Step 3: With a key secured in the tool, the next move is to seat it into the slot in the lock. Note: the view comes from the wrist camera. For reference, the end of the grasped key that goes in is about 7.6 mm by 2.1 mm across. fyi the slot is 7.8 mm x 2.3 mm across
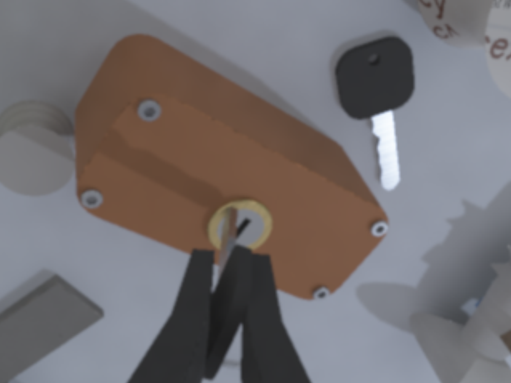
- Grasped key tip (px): (231, 212)
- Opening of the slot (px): (240, 228)
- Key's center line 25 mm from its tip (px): (227, 259)
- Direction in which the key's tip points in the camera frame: [-0.01, -0.47, 0.88]
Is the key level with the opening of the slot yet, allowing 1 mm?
Yes
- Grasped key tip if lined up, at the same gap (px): (241, 229)
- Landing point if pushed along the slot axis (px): (230, 211)
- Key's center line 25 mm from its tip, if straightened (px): (251, 270)
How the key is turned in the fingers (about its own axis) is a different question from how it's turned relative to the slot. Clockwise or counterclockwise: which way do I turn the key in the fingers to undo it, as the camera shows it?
counterclockwise
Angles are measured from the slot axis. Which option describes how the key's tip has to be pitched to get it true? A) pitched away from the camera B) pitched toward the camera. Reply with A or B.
B
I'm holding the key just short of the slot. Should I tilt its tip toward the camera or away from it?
Toward the camera.
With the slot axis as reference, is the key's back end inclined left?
Yes
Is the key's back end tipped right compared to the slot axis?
No
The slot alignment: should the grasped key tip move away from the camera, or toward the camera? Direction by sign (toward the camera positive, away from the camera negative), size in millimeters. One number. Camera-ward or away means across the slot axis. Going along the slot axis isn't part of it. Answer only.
-7
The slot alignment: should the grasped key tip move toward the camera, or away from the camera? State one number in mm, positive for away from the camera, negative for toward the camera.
7
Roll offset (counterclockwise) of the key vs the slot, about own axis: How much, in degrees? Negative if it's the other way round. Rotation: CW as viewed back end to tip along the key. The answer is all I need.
13.4
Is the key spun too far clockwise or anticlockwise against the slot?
anticlockwise
